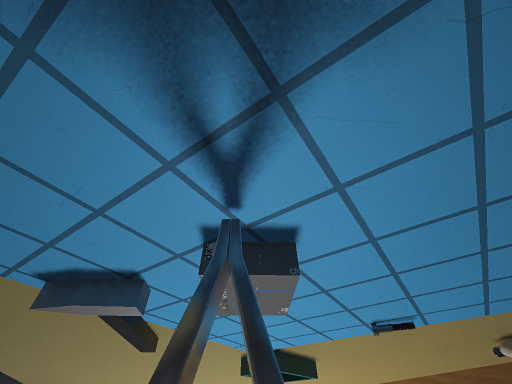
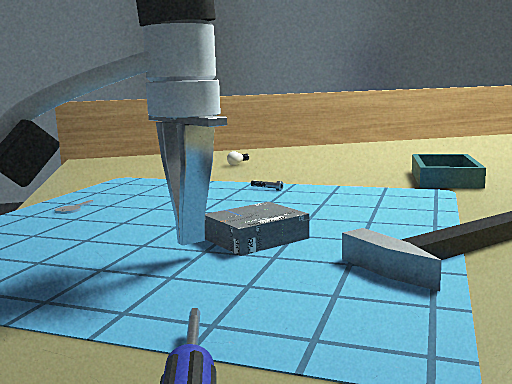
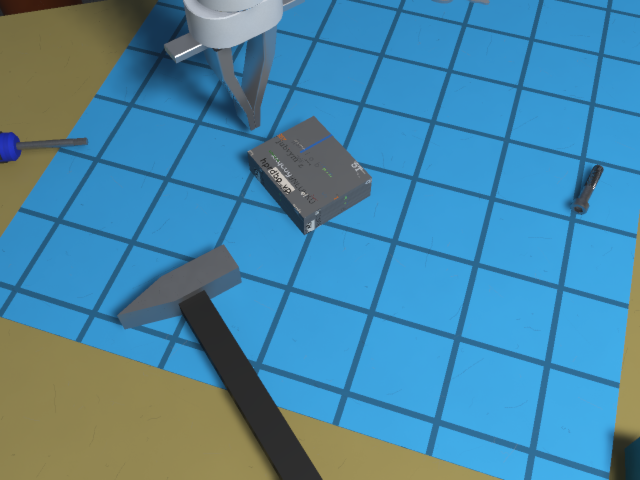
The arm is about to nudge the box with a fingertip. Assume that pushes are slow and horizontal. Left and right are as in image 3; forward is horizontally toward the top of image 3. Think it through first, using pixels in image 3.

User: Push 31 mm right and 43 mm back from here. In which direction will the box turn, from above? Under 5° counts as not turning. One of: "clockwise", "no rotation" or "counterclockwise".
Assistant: Center of mass: (309, 173)
Path: (248, 120) to (287, 164)
Looking along the push, its line passes 9 mm right of the center of mass.
Pushing on the right turns it counterclockwise.
Answer: counterclockwise
